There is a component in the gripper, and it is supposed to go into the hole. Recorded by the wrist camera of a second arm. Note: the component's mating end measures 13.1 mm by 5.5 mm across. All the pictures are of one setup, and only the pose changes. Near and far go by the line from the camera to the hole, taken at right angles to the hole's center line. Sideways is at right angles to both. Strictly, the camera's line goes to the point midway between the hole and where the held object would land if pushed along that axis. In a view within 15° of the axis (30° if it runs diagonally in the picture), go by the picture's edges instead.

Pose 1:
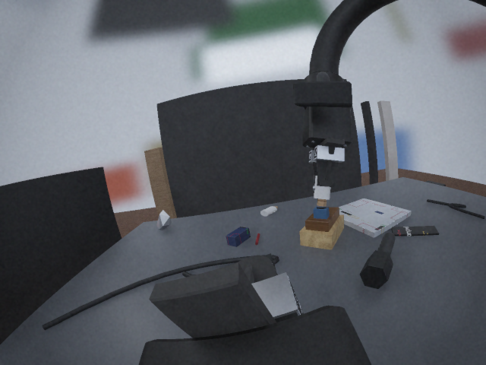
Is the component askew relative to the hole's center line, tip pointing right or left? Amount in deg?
9 degrees left
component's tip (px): [320, 205]
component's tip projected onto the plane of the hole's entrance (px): [321, 208]

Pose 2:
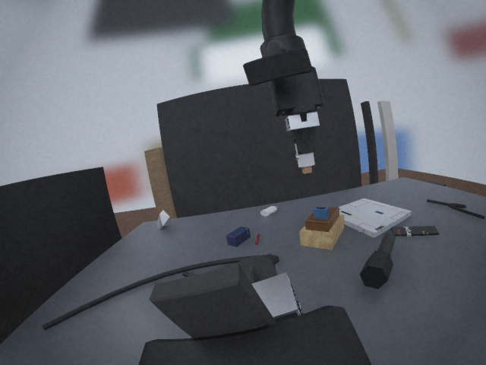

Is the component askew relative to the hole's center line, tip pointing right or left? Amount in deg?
1 degree right
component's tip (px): [307, 172]
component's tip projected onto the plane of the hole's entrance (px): [310, 207]

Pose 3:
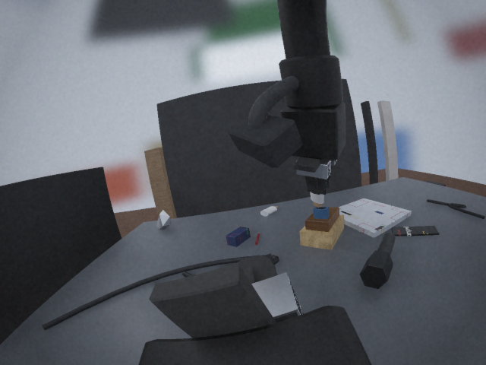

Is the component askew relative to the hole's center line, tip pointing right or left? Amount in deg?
4 degrees left
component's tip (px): [317, 205]
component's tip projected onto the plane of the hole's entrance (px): [317, 207]
